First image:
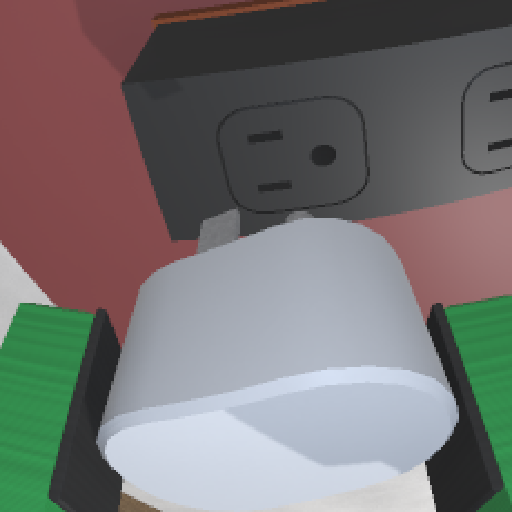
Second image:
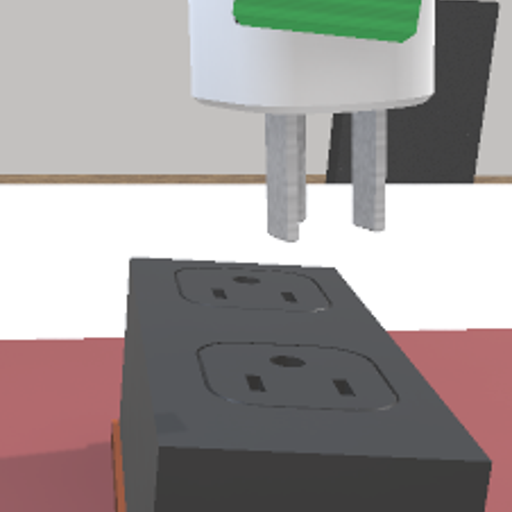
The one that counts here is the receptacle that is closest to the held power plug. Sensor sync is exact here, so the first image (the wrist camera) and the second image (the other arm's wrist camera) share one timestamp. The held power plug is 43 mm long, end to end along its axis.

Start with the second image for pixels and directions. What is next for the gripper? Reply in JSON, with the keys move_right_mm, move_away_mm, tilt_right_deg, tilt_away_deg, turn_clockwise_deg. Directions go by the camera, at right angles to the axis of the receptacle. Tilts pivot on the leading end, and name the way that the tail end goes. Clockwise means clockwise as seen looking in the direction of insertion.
{"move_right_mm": 0.1, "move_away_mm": 5.5, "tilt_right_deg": 7, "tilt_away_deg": -1, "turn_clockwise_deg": 17}
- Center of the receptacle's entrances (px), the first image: [294, 159]
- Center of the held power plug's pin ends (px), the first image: [267, 234]
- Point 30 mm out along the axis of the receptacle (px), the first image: [303, 264]
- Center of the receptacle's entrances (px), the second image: [293, 373]
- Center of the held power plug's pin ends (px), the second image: [308, 228]
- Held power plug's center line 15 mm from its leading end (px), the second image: [307, 117]
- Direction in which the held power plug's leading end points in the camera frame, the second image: [0.05, 0.96, 0.26]
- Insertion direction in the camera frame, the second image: [-0.06, 0.95, 0.29]
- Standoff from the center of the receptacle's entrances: 22.8 mm
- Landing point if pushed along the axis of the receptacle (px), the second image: [291, 385]
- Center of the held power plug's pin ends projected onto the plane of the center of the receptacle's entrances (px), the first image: [267, 158]
